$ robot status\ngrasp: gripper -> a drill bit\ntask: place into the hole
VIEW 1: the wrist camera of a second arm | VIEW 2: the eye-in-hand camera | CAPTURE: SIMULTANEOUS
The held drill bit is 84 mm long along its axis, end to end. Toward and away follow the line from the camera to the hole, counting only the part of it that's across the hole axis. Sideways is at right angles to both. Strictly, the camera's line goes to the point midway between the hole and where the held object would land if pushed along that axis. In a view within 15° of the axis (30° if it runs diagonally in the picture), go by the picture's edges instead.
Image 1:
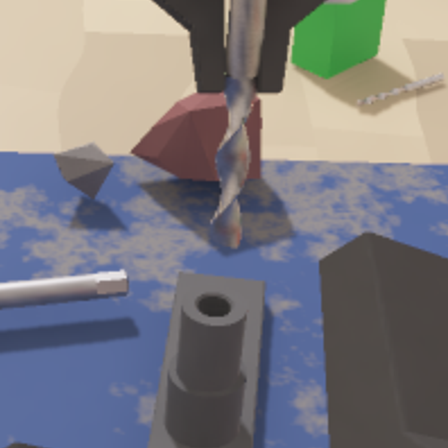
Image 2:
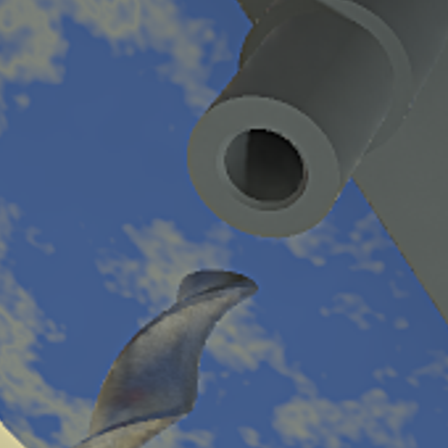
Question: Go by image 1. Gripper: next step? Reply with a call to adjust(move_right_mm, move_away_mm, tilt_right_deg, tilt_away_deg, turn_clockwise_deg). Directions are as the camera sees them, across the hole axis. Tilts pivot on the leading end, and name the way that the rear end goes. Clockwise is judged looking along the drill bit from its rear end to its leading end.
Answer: adjust(-0.7, -3.7, 0, 0, 0)
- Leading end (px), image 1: [224, 241]
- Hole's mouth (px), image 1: [214, 304]
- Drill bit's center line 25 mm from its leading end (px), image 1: [233, 153]
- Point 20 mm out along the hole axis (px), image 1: [221, 239]
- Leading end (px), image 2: [218, 286]
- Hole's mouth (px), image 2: [261, 169]
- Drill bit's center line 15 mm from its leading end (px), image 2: [159, 376]
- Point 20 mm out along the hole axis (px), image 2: [191, 269]
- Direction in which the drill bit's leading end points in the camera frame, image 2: [0.45, -0.55, 0.71]
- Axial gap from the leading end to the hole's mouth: 17 mm
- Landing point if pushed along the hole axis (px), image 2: [275, 199]
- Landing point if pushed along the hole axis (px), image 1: [218, 296]
